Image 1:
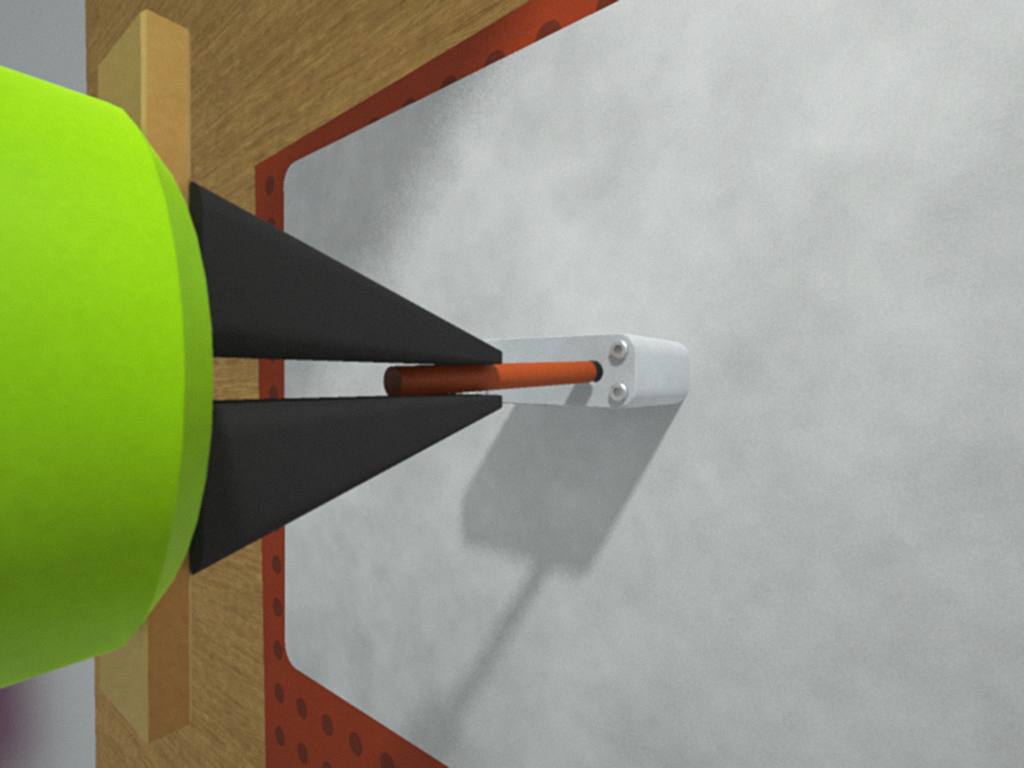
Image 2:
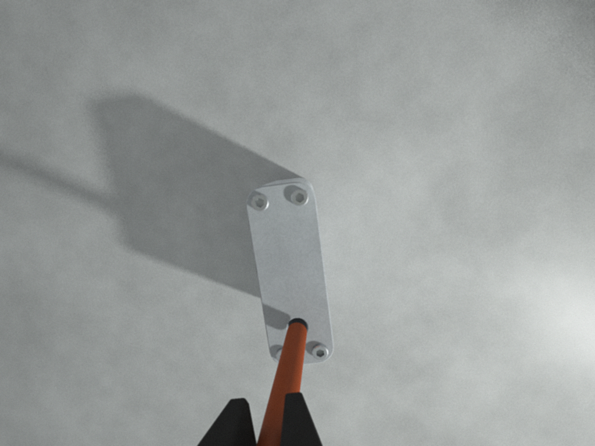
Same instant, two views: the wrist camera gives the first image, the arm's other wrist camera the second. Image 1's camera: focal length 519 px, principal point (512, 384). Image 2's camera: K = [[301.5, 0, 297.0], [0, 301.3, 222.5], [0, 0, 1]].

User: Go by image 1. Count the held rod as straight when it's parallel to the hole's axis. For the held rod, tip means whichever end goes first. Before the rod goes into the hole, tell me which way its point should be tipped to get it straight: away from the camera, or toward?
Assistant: Away
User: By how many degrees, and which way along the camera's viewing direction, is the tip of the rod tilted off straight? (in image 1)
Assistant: 4.9° toward the camera
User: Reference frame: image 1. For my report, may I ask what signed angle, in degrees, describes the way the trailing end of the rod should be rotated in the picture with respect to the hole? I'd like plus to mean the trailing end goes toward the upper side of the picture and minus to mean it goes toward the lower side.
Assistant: +2.6°
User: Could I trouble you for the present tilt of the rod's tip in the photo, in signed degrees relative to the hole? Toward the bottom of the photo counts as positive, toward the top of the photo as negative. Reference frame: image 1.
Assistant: -2.6°
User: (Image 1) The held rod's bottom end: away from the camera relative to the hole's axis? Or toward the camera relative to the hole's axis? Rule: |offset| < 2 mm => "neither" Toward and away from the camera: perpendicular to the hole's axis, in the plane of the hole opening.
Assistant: neither
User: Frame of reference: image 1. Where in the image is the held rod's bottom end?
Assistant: (587, 371)
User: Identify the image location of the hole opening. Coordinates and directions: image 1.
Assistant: (592, 372)
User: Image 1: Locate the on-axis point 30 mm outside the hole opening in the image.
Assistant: (540, 370)
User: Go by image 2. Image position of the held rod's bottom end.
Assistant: (297, 332)
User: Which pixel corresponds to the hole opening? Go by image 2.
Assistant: (297, 327)
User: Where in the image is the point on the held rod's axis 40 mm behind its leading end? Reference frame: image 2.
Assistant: (281, 411)
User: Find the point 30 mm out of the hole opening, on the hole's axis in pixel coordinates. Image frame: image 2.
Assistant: (293, 384)
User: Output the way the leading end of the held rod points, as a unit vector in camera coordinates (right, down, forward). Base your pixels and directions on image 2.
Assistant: [0.09, -0.10, 0.99]
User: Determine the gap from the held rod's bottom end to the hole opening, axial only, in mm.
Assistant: 3 mm
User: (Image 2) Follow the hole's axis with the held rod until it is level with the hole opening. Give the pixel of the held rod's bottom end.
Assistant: (297, 327)
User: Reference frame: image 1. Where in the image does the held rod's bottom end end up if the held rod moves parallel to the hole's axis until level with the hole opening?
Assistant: (592, 372)
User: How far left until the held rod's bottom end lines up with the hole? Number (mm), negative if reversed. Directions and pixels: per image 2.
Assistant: 0
